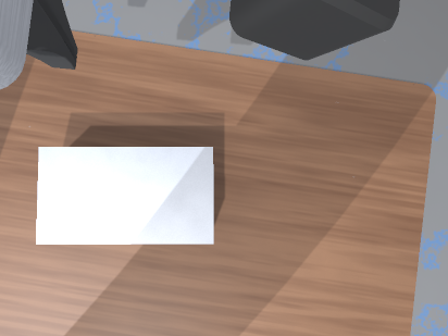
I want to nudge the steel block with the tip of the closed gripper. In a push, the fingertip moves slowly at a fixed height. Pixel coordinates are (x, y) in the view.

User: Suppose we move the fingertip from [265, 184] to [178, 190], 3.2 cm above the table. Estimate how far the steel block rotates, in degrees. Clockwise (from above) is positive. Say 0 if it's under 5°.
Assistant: 0
